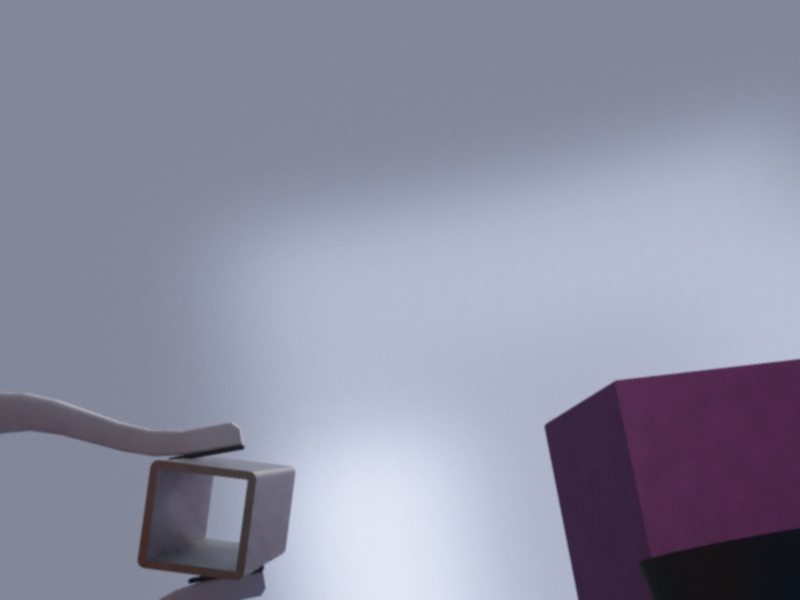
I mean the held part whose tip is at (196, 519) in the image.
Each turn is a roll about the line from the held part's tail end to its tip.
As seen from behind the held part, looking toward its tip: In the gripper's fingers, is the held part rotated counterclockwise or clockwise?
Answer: counterclockwise

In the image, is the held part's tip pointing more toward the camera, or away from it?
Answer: toward

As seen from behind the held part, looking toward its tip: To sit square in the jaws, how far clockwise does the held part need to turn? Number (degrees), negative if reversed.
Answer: 17

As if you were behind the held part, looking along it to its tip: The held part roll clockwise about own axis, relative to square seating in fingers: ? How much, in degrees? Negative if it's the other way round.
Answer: -17

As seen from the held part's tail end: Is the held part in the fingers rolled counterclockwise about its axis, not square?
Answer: yes
